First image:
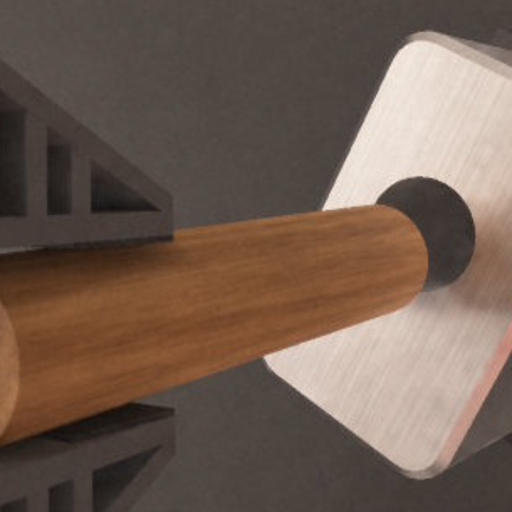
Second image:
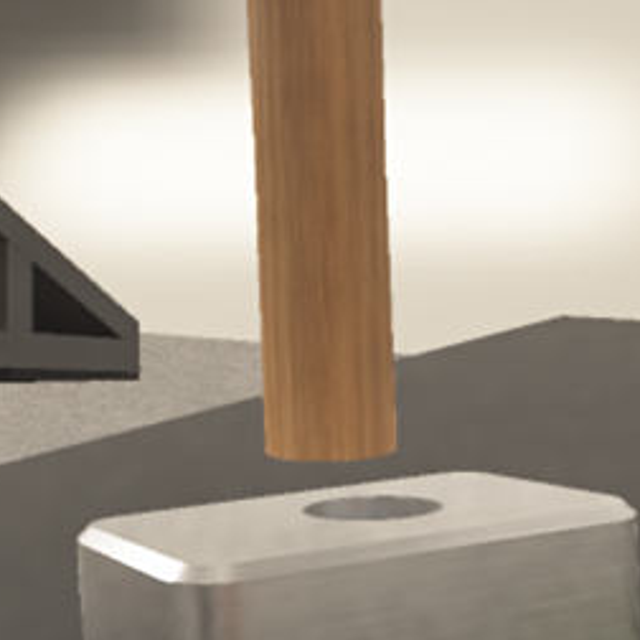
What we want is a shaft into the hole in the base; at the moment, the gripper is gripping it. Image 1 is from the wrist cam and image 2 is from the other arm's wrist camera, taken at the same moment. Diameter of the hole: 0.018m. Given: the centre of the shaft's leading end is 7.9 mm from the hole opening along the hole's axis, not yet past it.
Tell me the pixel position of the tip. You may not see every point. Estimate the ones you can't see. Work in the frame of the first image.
(375, 258)
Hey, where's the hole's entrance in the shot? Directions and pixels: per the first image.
(419, 234)
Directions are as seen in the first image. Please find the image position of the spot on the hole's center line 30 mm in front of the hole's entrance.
(325, 246)
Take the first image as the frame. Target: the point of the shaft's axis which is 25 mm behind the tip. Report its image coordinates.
(295, 277)
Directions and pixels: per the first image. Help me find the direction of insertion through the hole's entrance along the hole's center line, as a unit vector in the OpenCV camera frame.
[0.60, 0.01, 0.80]
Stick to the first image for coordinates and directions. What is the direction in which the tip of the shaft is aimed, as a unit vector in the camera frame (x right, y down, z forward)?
[0.57, -0.02, 0.82]
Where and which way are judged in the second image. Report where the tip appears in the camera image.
(330, 449)
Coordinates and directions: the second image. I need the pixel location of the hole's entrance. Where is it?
(371, 507)
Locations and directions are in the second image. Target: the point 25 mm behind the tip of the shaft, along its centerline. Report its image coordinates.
(323, 253)
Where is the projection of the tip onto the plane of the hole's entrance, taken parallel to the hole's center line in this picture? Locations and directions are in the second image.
(333, 510)
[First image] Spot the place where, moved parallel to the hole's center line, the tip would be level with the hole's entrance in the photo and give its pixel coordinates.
(398, 255)
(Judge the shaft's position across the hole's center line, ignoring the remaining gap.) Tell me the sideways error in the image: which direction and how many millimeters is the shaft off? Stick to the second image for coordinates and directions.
Left, 4.8 mm
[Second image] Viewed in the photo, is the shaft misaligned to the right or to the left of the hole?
Left
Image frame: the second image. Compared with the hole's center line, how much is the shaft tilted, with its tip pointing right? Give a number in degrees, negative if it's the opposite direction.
-1
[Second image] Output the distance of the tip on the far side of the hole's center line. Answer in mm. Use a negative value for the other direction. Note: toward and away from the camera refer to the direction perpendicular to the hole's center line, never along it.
-1.2
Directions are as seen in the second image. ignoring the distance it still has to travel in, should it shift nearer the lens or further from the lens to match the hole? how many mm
further from the lens, 1.2 mm
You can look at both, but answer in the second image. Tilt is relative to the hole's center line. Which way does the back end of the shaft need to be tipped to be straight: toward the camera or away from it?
The back end needs to be tipped away from the camera.
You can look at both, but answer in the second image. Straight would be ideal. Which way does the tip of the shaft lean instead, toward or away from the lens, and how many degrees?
Away from the lens, 2°
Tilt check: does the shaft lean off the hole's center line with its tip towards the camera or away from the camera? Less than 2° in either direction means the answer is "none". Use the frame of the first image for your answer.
none
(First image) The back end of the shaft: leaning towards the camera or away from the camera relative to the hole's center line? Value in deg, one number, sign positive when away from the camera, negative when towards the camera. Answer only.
-1
